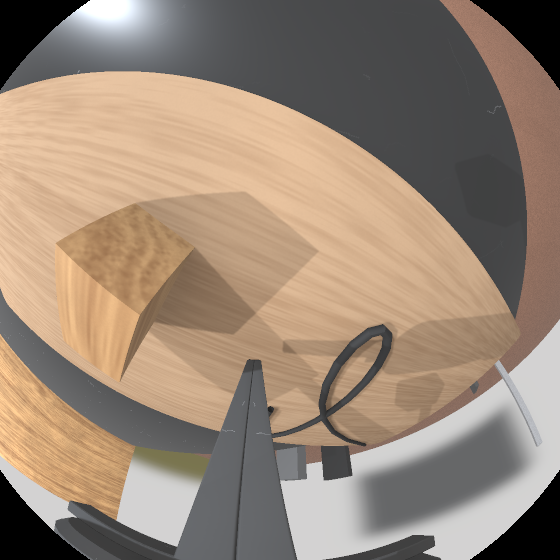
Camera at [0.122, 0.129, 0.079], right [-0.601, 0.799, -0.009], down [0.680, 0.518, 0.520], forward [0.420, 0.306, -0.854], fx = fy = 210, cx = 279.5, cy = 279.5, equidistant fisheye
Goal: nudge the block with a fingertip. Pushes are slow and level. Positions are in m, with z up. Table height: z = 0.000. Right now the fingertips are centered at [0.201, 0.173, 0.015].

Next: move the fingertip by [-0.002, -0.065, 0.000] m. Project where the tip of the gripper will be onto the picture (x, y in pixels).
[139, 297]

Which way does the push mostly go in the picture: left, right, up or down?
left

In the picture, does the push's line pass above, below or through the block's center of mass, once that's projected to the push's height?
Through it

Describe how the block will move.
It slides along with almost no turn.
